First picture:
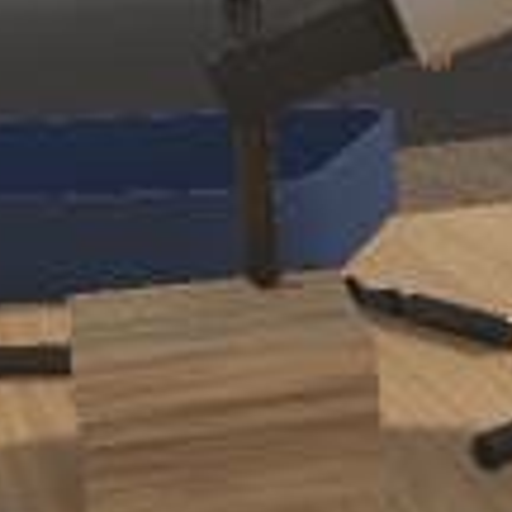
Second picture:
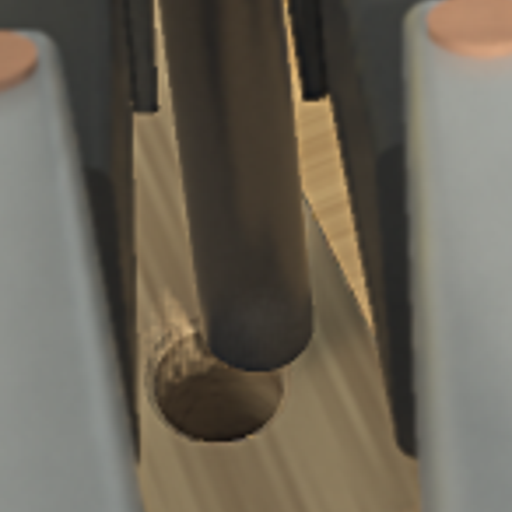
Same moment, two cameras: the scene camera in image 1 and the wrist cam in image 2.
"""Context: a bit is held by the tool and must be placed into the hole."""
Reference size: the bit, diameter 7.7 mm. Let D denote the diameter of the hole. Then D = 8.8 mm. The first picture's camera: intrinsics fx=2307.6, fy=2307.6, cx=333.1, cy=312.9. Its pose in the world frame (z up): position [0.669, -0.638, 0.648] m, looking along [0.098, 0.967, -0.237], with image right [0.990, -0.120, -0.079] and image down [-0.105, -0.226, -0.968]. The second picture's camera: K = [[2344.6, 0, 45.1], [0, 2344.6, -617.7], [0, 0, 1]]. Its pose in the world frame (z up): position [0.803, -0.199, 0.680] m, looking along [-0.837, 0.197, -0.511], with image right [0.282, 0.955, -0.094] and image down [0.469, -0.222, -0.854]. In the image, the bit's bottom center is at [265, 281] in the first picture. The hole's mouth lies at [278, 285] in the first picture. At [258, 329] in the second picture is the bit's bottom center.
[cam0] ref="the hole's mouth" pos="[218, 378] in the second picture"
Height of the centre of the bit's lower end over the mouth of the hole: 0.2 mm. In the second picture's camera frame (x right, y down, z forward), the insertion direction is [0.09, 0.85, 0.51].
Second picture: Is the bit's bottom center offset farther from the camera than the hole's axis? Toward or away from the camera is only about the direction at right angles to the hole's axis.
Yes
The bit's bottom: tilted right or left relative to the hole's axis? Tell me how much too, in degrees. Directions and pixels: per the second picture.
Right, 1°
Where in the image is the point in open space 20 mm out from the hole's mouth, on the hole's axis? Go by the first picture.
[270, 191]
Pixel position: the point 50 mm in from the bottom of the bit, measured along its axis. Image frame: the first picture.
[245, 44]
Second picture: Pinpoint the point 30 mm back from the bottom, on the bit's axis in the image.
[223, 20]
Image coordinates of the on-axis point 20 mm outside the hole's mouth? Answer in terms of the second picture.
[200, 175]
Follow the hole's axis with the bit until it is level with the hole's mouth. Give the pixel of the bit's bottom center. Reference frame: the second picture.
[258, 331]
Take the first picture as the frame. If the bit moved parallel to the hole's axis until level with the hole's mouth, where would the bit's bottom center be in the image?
[265, 282]
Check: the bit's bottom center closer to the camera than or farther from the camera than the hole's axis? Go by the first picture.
Farther
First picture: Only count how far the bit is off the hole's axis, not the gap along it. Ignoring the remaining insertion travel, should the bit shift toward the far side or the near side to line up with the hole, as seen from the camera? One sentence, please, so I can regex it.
It should shift toward the near side.
